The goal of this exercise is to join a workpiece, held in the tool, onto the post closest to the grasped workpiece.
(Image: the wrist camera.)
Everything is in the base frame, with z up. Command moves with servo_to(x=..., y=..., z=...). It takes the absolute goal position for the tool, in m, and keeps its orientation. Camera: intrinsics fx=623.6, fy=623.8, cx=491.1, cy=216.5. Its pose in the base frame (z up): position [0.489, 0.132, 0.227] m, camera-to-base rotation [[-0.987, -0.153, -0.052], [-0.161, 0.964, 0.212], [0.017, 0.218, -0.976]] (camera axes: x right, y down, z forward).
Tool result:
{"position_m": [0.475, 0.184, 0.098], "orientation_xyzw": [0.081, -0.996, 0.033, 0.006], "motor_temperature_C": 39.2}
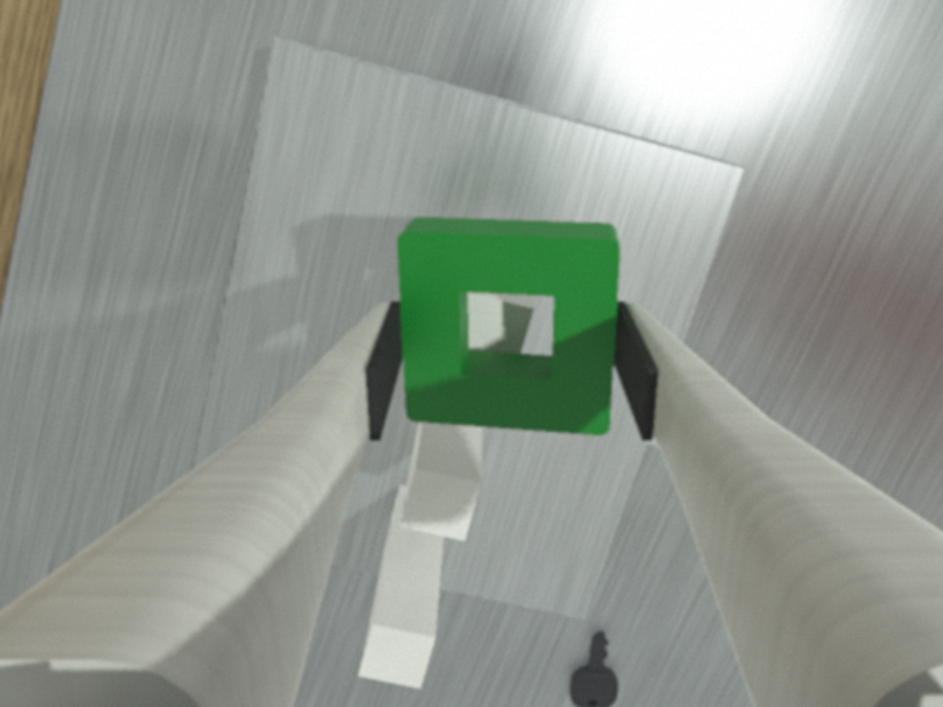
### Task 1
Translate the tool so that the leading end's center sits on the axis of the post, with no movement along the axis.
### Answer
servo_to(x=0.479, y=0.192, z=0.098)
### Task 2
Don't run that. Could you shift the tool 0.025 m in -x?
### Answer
servo_to(x=0.450, y=0.184, z=0.098)
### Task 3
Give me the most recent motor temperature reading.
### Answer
39.2 C
